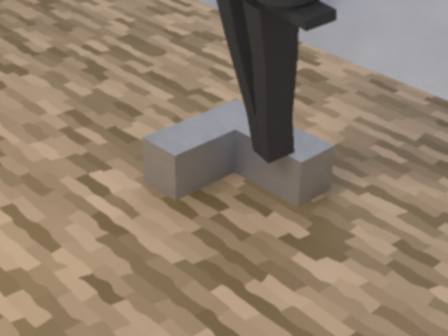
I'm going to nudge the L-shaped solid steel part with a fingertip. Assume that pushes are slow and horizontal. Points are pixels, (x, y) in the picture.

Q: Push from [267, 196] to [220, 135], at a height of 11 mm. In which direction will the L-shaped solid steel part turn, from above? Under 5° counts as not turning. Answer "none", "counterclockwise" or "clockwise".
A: clockwise
